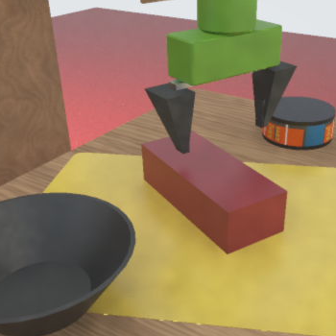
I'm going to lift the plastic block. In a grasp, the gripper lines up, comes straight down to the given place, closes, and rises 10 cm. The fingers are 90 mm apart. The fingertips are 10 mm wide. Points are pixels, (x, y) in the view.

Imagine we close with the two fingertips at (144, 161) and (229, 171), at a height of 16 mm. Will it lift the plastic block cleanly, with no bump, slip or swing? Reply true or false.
false
